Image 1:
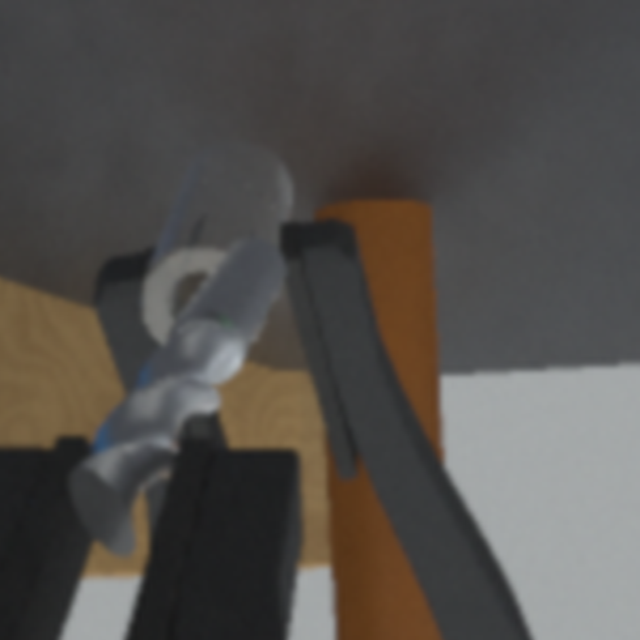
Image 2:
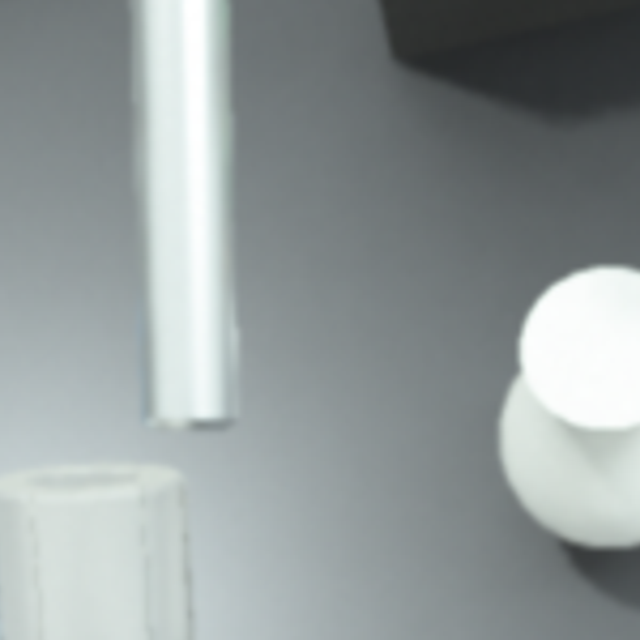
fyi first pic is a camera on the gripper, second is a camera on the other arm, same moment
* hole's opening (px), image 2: (85, 478)
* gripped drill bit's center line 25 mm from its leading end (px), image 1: (220, 322)
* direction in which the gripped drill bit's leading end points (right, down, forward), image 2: [0.01, 1.00, 0.06]
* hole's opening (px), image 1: (203, 304)
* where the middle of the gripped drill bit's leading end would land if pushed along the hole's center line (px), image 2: (191, 466)
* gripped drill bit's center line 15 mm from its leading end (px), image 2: (184, 216)

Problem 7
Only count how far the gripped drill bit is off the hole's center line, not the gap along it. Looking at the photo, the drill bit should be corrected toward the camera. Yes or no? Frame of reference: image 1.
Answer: No
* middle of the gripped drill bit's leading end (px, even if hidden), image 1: (254, 268)
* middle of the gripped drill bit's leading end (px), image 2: (189, 429)
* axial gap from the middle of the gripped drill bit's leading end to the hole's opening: 3 mm

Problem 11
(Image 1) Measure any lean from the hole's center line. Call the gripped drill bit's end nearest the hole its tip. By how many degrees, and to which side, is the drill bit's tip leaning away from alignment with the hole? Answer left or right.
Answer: 4 degrees, right

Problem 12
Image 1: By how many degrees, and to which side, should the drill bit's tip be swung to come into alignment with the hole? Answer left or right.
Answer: 4 degrees, left
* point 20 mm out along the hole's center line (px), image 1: (178, 385)
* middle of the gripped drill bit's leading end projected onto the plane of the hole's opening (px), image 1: (256, 259)
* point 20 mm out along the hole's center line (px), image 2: (64, 181)

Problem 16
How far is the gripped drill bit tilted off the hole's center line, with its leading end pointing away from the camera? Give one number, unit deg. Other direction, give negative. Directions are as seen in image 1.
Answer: +10

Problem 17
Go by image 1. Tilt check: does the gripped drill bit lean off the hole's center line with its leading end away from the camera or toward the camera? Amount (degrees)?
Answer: away, 10 degrees

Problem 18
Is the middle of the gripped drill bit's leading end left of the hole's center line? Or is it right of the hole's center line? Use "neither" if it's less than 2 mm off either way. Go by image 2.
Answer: right
